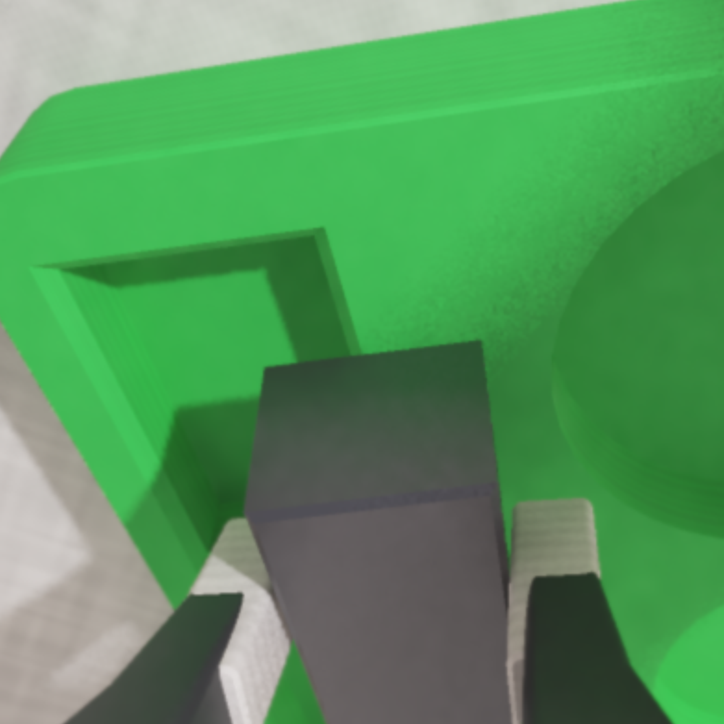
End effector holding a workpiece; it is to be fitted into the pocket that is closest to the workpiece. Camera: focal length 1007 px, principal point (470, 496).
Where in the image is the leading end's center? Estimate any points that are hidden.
(403, 488)
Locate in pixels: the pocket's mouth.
(250, 428)
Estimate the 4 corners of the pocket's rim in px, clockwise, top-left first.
(52, 279), (311, 244), (405, 544), (204, 563)
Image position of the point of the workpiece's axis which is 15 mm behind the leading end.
(404, 578)
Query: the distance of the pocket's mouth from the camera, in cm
13.5 cm
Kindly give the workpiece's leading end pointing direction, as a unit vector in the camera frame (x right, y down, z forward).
[-0.06, -0.71, 0.70]
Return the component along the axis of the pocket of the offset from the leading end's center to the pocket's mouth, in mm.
8.0
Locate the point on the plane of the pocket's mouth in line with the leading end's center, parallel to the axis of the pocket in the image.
(407, 445)
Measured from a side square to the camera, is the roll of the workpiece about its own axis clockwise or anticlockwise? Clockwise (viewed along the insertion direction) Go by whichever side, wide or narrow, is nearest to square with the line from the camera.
Anticlockwise
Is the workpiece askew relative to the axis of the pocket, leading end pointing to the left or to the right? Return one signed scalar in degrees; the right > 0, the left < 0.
-4
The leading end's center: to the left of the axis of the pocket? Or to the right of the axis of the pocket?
Right
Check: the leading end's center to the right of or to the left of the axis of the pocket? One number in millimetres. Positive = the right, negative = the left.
20.5
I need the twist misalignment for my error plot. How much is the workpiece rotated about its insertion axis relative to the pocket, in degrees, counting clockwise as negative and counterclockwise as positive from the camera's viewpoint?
-3°
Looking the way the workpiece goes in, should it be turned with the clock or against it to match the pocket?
Against it
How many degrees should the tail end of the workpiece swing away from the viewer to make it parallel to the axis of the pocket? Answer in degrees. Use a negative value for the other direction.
2
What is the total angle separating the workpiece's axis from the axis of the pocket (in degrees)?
5
